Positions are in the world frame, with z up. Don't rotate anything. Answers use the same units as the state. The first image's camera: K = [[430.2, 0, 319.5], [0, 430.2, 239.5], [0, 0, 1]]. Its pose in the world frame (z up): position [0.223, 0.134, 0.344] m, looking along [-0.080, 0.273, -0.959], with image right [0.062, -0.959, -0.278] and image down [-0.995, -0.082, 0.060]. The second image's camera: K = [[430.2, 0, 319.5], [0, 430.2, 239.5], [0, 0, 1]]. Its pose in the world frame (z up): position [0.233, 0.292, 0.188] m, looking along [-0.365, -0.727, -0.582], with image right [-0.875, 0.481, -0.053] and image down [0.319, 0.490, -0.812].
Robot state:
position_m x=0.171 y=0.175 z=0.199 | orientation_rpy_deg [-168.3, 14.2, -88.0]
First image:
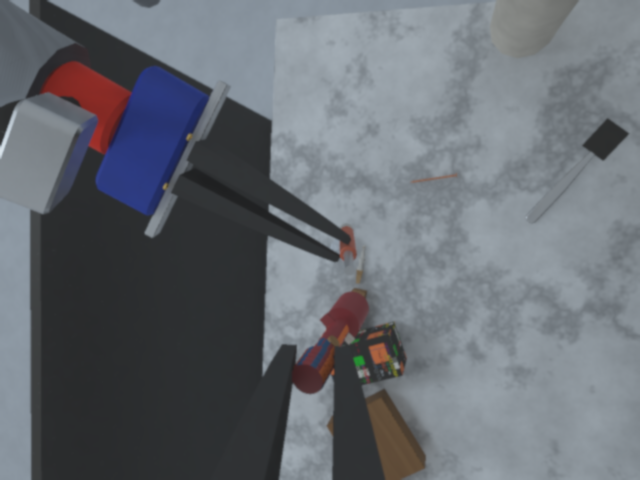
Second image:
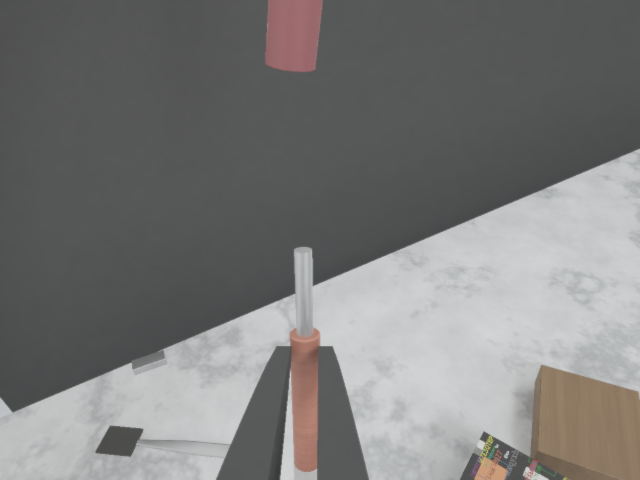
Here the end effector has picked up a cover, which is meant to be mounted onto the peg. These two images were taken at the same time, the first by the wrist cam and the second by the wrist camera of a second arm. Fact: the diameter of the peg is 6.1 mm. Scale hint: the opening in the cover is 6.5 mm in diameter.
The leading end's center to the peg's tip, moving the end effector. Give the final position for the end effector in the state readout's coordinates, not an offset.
x=0.179 y=0.189 z=0.144
